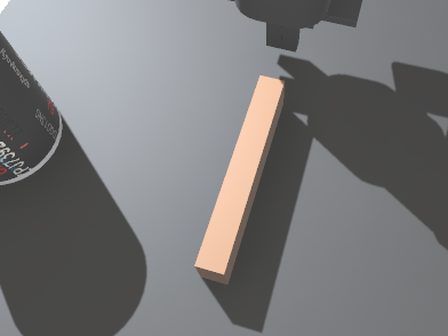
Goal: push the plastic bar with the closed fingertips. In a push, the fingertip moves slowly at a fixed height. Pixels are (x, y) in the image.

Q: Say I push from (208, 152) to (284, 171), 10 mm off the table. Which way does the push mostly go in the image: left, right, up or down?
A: right

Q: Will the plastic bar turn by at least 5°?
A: Yes.
